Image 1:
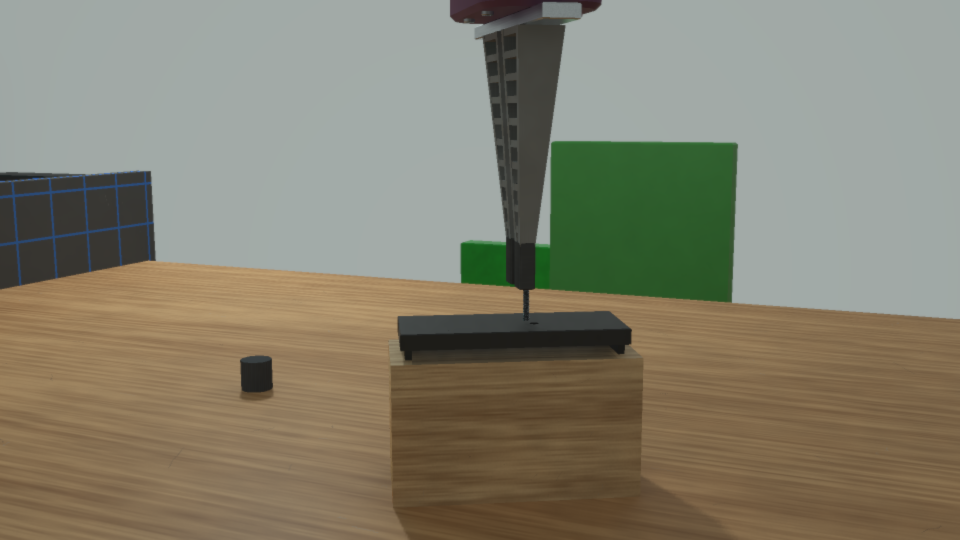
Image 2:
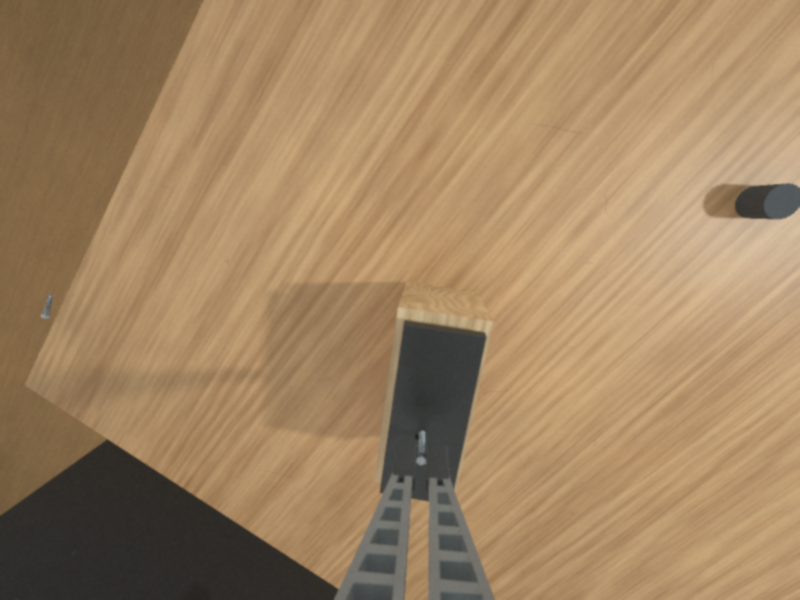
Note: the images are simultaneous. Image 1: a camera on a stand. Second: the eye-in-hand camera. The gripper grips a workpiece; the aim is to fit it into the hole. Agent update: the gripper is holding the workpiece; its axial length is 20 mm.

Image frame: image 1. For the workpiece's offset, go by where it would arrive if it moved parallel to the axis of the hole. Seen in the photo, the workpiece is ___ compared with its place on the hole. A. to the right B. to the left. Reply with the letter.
B
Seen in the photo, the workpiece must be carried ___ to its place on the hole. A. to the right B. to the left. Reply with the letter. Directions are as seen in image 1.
A
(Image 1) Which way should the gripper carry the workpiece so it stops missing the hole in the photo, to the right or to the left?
It should carry it to the right.
